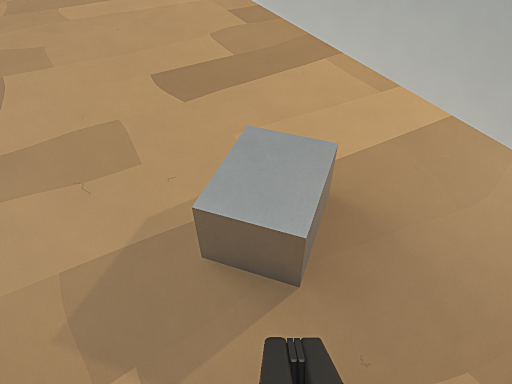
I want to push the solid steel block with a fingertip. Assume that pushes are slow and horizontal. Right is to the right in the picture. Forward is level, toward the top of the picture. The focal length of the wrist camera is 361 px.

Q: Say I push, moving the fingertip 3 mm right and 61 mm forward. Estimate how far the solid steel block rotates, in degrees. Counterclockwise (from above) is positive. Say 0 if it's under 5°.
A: 15
